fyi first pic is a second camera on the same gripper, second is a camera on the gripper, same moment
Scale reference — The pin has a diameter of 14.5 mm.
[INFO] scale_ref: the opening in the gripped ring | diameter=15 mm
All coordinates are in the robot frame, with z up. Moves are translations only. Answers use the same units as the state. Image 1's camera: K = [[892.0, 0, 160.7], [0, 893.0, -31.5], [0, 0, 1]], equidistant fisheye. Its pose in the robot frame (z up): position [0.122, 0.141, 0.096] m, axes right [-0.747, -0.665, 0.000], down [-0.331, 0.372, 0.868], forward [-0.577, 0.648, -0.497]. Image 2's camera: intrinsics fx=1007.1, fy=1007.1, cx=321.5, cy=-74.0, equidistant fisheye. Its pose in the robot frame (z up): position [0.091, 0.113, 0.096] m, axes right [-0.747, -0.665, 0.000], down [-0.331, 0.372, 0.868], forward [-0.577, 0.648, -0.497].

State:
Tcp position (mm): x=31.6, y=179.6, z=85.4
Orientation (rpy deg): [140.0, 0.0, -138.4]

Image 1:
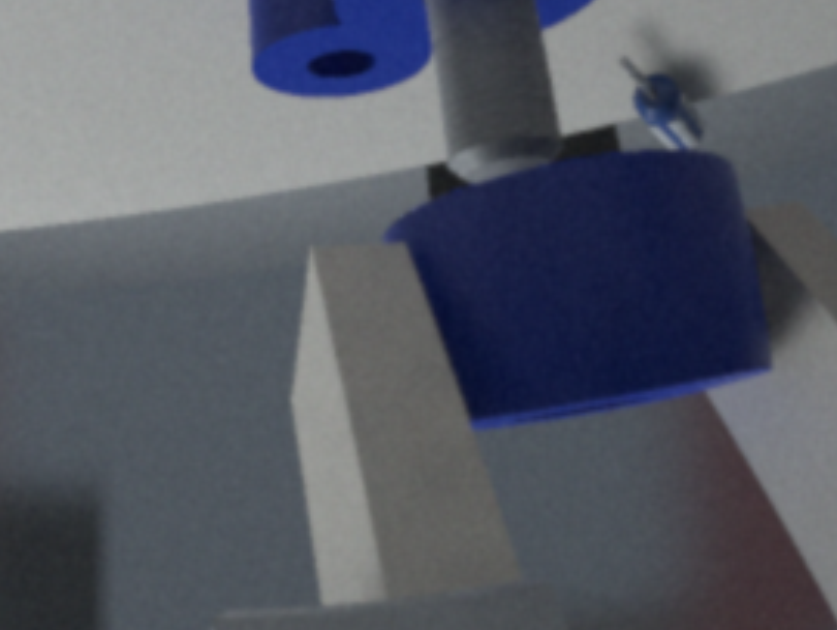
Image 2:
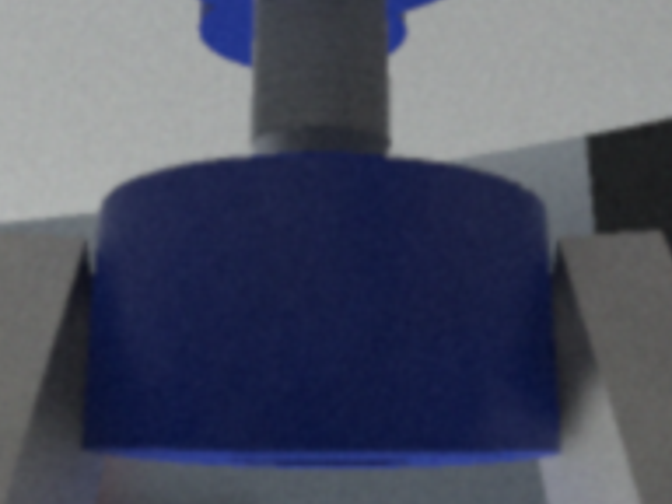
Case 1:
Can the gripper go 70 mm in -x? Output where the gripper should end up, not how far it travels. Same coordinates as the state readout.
x=-38.4, y=179.6, z=85.4
